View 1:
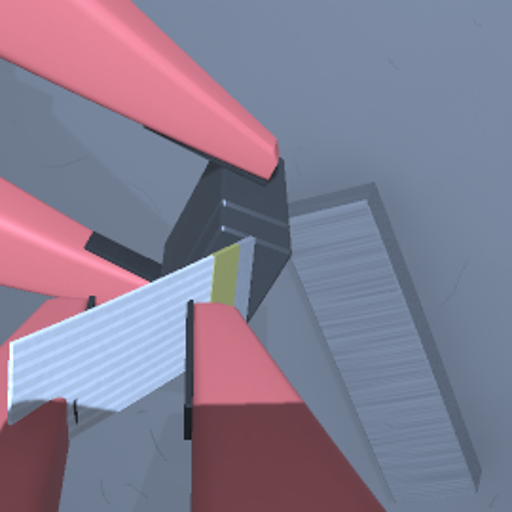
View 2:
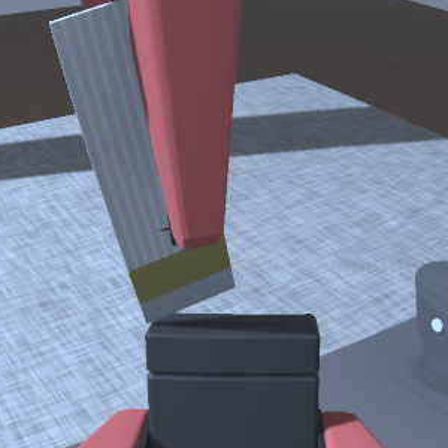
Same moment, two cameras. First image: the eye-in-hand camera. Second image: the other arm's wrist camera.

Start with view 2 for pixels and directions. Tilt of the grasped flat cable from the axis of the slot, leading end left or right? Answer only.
right
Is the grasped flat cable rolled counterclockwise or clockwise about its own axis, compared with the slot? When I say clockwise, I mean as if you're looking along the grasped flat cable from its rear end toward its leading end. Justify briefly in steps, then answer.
Across its leading end, its midline runs from [146, 322] to [234, 285]
Matched to the slot, that would run from [143, 307] to [238, 299]
So it's rolled about 24° counterclockwise
=> counterclockwise
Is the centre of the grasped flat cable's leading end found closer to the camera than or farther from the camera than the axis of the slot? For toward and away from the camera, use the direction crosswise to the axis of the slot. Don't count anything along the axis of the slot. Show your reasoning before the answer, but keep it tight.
View 2: leading end at [190, 303], slot at [233, 323]
View 1: leading end at [247, 285], slot at [219, 302]
Let g be the gap along the axis, d the offset away from view 2's camera, and s the offset to the right in view 2
s ≈ -5.6 mm
In view 2 it looks 2.7 mm out along the axis: 0.95 g + 0.3 d + 0.01 s = 2.7
In view 1 it looks 3.3 mm across the axis (right is positive): 0.95 d - 0.32 s = 3.3
Solving: g = 2.4 mm, d = 1.6 mm
=> farther
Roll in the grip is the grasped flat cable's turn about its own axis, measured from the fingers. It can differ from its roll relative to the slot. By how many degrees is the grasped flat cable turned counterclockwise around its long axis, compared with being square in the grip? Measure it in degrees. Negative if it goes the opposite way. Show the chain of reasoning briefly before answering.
Across its leading end, its midline runs from [146, 322] to [234, 285]
Square in the fingers, that would run from [147, 324] to [232, 283]
So it's rolled about 4° clockwise
=> -4
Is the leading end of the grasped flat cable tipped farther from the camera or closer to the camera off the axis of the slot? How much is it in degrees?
farther, 33°
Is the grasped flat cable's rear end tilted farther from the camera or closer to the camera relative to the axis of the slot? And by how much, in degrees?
closer, 33°
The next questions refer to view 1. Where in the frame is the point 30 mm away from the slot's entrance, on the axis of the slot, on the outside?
[213, 483]
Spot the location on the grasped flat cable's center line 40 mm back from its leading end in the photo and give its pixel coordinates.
[37, 397]
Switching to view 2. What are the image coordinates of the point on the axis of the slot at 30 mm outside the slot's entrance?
[232, 93]
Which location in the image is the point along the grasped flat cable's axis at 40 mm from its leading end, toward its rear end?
[120, 35]
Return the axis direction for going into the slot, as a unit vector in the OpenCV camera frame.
[0.00, 1.00, 0.04]
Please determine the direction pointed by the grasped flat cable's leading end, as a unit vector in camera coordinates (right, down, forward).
[0.11, 0.80, 0.59]
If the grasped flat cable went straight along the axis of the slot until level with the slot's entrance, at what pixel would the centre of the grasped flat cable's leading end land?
[191, 320]
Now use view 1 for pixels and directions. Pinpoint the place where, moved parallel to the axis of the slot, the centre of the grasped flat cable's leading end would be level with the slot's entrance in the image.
[247, 274]
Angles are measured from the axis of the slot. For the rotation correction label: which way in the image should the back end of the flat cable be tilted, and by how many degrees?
Right, 27°
